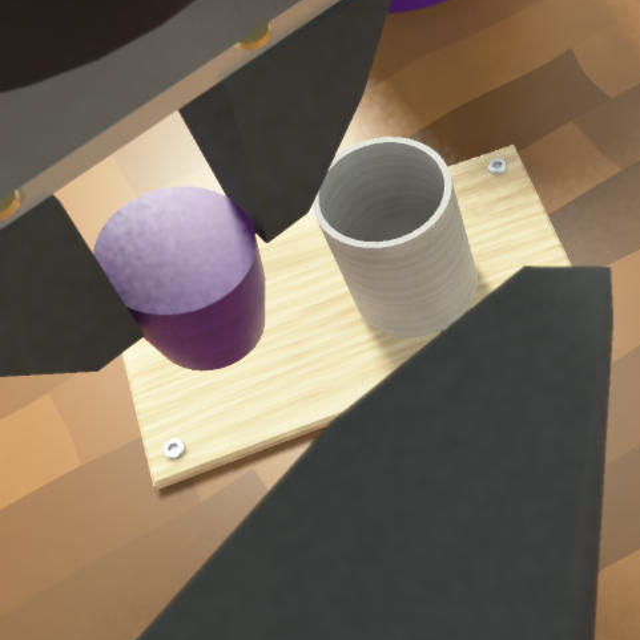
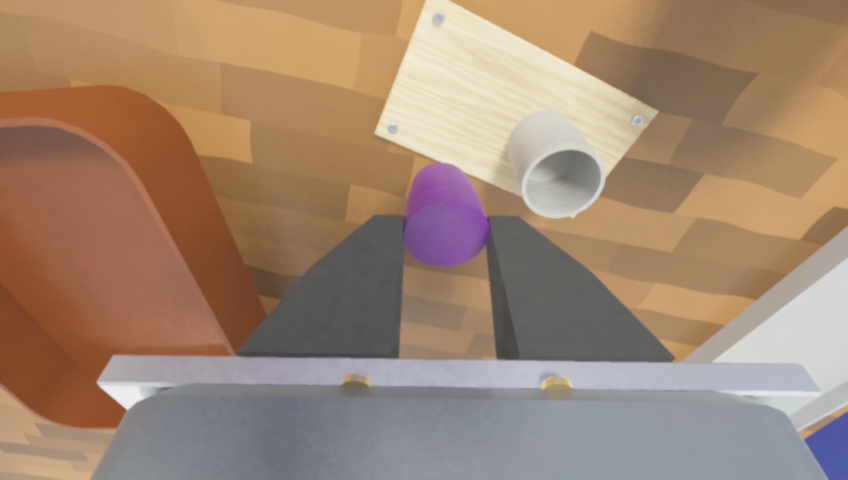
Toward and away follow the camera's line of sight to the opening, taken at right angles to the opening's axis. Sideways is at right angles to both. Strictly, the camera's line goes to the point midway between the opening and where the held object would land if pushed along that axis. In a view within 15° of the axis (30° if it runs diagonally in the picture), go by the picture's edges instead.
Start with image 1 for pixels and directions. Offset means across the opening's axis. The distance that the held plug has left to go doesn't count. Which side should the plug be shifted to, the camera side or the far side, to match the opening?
The far side, 12.8 mm.
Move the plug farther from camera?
Yes
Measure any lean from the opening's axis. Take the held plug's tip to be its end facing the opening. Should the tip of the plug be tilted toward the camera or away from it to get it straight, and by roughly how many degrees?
Toward the camera, 4°
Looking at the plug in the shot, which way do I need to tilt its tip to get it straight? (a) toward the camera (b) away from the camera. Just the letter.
a
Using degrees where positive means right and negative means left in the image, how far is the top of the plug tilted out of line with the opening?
6°
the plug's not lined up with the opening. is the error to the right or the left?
to the left
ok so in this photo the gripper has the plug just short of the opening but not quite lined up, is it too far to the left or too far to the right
too far to the left
